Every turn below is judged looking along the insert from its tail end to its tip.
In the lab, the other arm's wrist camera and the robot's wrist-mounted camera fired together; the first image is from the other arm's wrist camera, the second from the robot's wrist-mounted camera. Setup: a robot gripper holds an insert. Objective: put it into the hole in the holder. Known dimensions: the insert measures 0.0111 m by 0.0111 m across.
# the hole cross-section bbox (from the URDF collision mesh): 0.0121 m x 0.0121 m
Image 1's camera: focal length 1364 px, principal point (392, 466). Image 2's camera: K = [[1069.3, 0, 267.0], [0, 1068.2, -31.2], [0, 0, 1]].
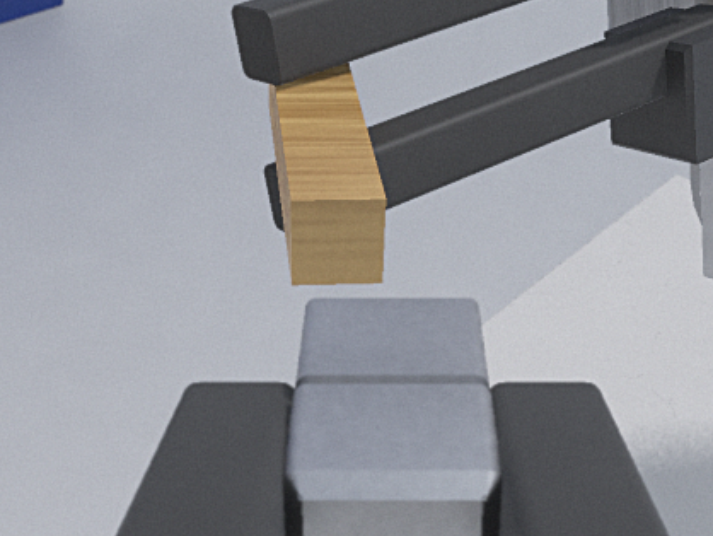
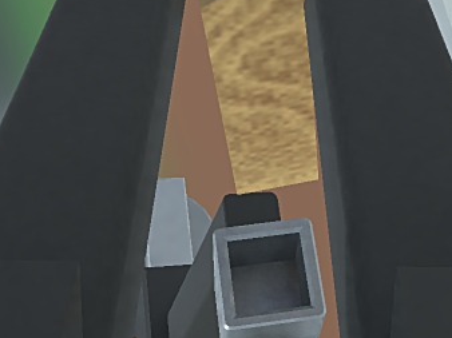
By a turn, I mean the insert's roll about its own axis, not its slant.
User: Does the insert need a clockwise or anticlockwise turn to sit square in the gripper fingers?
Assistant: clockwise
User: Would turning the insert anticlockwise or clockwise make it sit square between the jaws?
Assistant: clockwise
